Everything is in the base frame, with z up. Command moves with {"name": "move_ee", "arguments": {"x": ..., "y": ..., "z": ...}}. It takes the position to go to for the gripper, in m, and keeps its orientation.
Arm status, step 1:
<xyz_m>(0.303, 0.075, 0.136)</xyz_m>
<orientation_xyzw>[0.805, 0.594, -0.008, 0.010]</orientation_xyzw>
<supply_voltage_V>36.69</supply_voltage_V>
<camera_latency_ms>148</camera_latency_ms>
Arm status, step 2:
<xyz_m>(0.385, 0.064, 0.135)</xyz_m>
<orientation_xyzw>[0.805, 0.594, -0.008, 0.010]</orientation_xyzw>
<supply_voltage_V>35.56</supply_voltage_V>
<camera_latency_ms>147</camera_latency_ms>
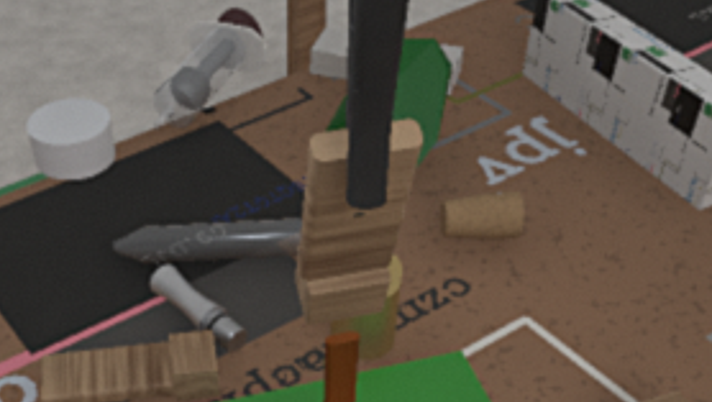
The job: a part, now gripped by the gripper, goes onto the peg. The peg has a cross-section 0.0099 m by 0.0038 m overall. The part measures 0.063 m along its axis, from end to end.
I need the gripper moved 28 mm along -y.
{"name": "move_ee", "arguments": {"x": 0.385, "y": 0.036, "z": 0.135}}
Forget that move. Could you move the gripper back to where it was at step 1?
{"name": "move_ee", "arguments": {"x": 0.303, "y": 0.075, "z": 0.136}}
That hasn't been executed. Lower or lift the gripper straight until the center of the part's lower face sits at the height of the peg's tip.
{"name": "move_ee", "arguments": {"x": 0.385, "y": 0.064, "z": 0.120}}
